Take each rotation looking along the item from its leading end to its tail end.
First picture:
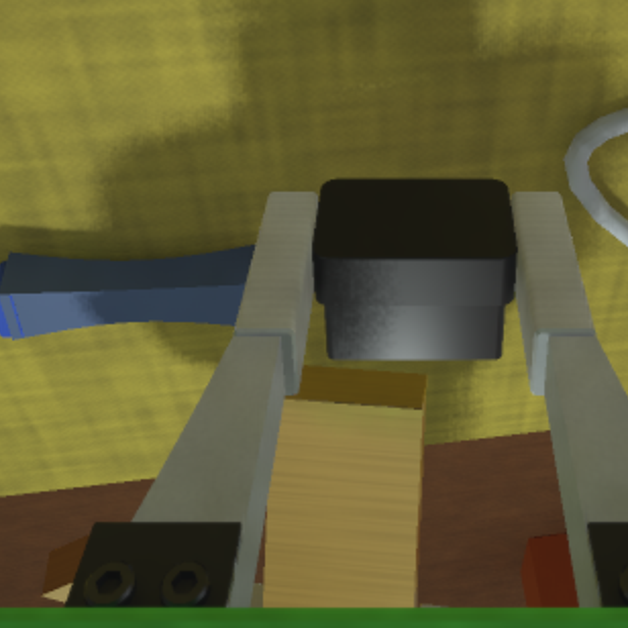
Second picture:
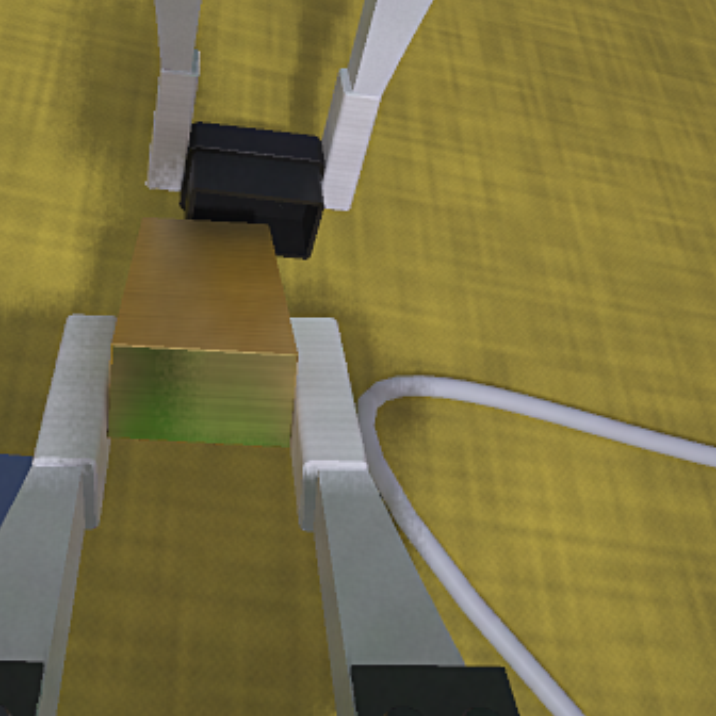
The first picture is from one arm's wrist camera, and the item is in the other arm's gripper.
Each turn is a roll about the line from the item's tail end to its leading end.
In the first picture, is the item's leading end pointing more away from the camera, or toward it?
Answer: toward
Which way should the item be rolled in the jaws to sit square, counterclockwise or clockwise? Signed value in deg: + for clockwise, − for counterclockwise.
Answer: 3
